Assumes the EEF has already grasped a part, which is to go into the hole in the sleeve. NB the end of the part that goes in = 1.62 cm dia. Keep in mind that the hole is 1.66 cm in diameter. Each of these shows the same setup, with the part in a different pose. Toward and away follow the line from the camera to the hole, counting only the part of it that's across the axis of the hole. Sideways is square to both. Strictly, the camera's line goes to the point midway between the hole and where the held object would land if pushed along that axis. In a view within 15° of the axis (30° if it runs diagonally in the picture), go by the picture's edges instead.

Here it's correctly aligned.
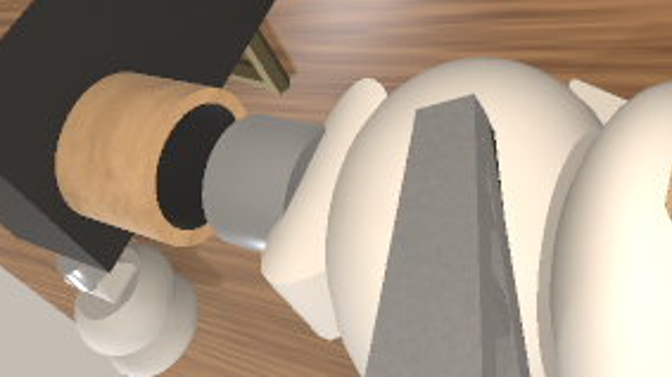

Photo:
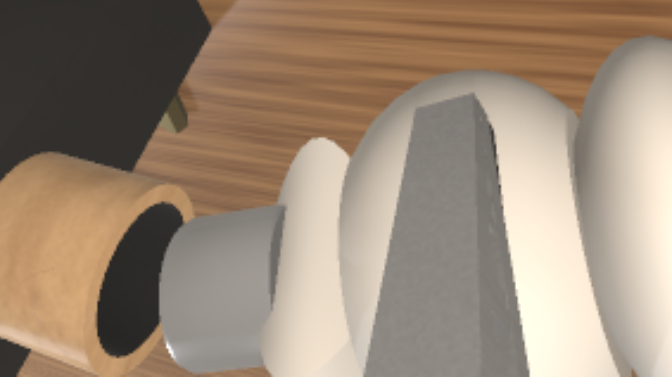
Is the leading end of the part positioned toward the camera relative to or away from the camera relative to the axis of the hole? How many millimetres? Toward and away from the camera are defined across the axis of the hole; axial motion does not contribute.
3.3 mm away

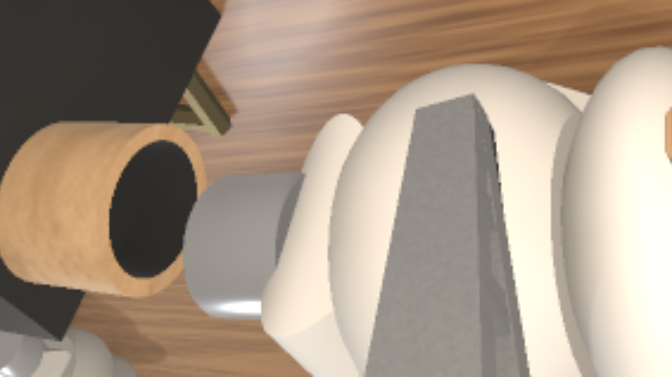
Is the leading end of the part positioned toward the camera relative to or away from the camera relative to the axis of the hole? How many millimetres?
3.3 mm away
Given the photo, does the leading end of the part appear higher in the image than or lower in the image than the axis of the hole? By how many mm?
3.5 mm lower

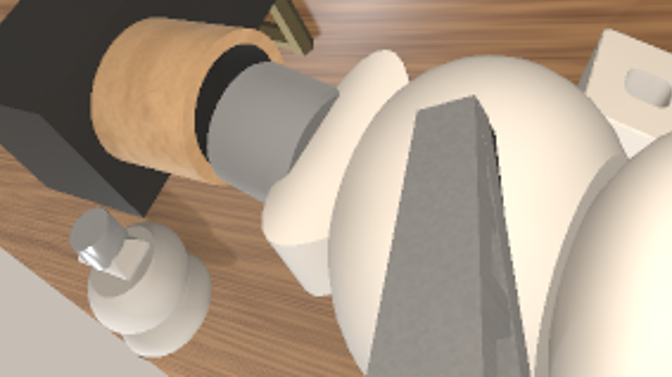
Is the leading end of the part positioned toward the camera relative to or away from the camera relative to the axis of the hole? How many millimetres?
0.8 mm toward
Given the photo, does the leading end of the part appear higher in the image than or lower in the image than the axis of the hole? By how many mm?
1.5 mm lower
